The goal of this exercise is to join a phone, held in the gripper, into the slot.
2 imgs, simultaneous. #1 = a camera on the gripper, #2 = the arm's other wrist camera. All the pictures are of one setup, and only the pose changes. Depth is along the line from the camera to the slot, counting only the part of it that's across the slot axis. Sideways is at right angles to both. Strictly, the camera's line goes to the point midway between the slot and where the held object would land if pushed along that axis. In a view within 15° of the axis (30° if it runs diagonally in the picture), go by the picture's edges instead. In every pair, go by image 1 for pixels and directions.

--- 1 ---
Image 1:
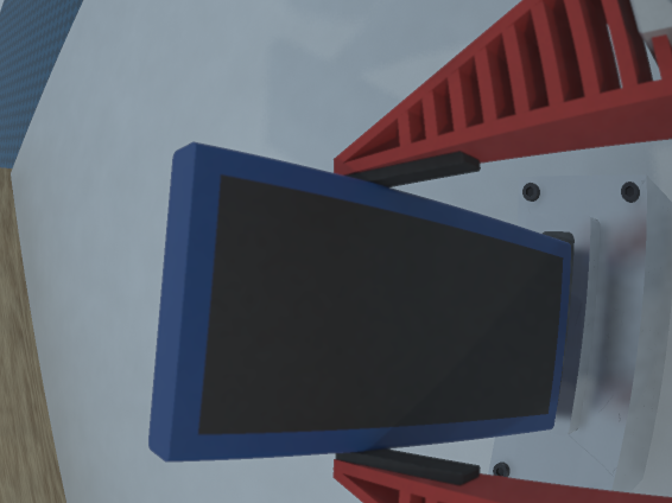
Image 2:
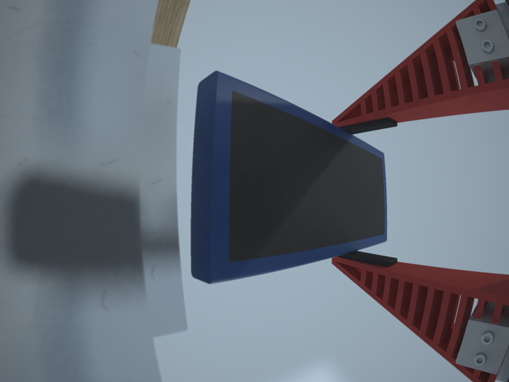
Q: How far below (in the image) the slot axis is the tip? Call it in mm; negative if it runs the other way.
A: 4

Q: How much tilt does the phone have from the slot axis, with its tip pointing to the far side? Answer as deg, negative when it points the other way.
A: -9

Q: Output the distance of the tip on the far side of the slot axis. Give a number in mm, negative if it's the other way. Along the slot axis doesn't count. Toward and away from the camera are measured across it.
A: -3

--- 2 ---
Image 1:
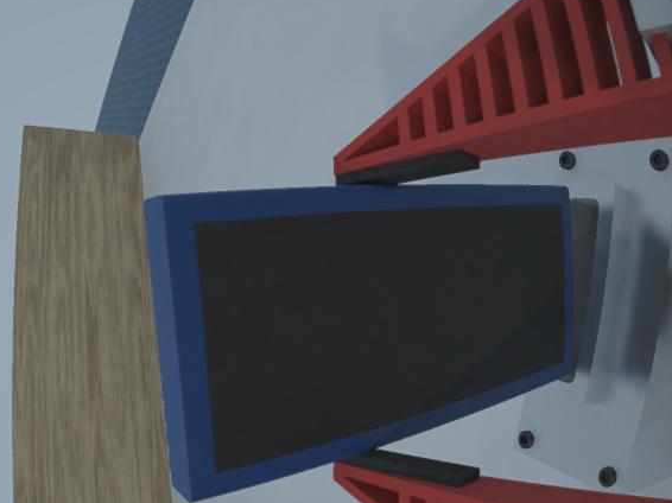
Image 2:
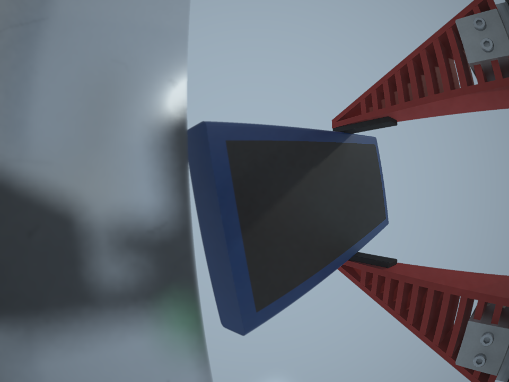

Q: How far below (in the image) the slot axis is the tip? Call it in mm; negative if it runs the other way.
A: -2

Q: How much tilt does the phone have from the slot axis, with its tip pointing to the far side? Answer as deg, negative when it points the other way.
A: 4

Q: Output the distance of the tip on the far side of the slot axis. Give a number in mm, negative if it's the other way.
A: -2

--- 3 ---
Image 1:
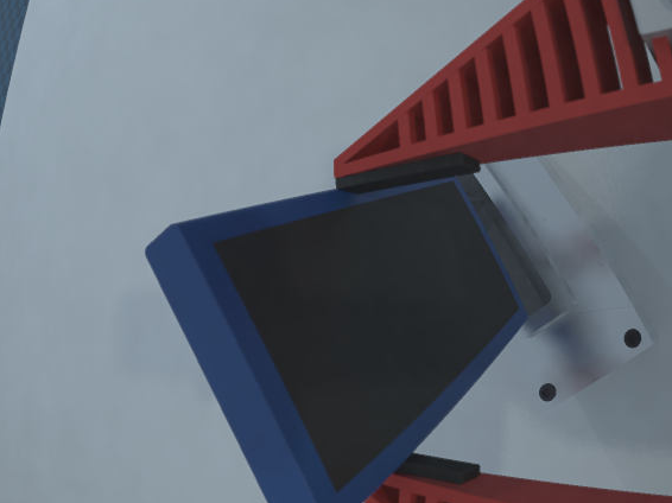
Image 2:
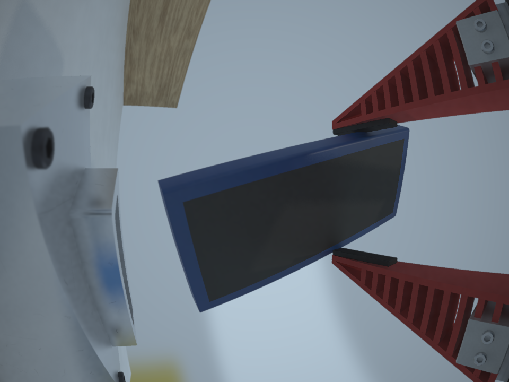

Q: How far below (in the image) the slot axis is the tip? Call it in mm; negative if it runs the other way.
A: 5

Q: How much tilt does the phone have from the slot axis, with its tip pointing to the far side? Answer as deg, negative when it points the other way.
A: 7

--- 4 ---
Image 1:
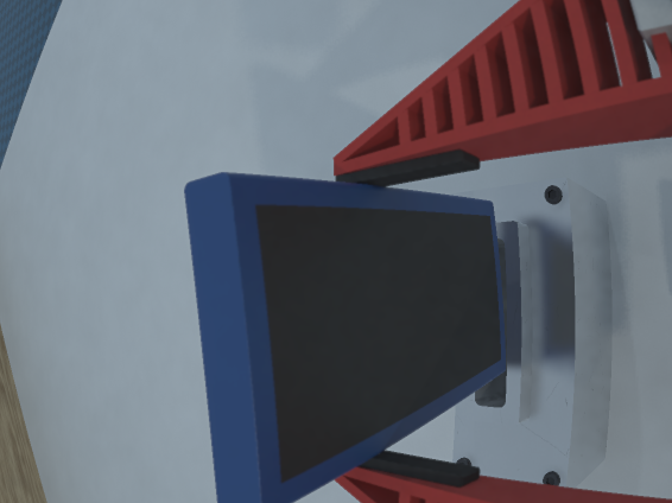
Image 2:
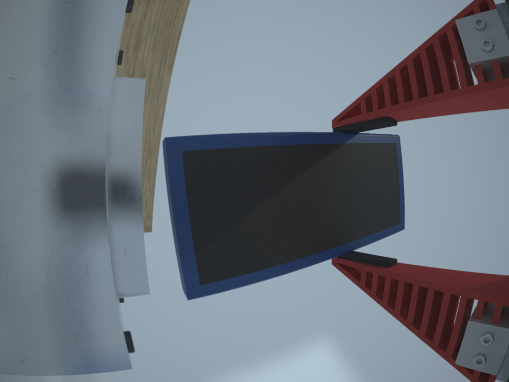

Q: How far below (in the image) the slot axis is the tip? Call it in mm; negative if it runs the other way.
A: -12

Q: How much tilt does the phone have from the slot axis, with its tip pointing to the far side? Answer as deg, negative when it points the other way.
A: 6

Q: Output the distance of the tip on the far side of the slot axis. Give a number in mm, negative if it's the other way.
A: -4

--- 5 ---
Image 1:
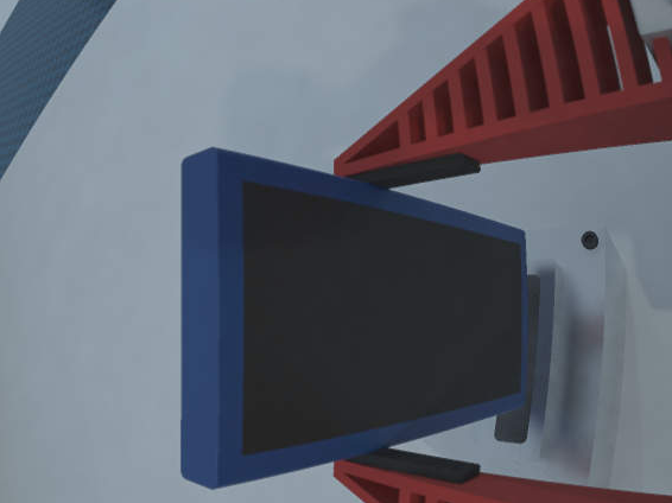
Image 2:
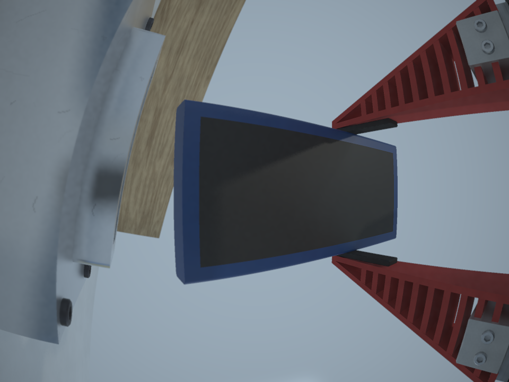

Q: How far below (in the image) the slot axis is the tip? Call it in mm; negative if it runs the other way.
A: -10
